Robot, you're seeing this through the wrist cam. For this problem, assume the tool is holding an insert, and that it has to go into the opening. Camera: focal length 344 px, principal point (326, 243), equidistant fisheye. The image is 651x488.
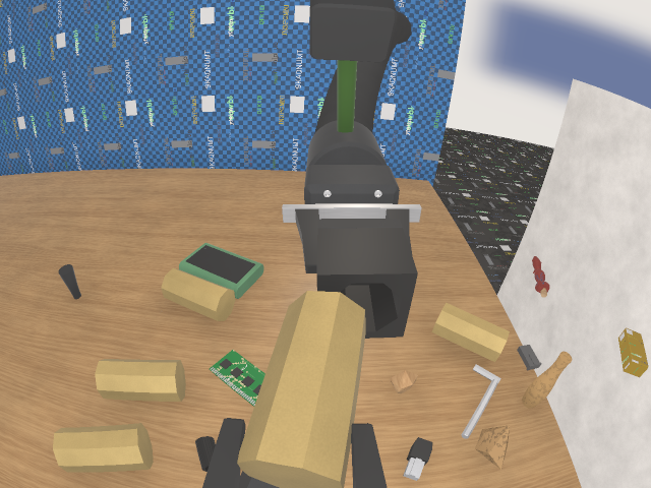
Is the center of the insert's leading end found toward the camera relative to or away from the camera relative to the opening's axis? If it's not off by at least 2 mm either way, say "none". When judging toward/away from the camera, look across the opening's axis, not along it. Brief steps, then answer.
Leading end at (327, 318), opening at (364, 309)
Gap along the axis ≈ 11.3 mm
Pushed straight in, it lands at (327, 300)
Its miss has a component of 11.5 px toward the camera
Scale that way ≈ 1.45 px/mm
Offset = 11.5 / 1.45 = 7.9 mm
Final answer: Toward
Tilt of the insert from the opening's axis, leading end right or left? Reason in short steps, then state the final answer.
Leading end at (327, 318)
50 mm back along its center line: (304, 420)
If it were straight, that would be at (329, 422)
The difference has a component of 25.0 px left
At about 2.84 px/mm, that's 25.0 / 2.84 = 8.8 mm
Its rear end leans asin(8.8 / 50) = 10° that way, so its leading end points right
Final answer: Right
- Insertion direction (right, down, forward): [-0.01, -0.58, 0.81]
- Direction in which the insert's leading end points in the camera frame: [0.17, -0.58, 0.80]
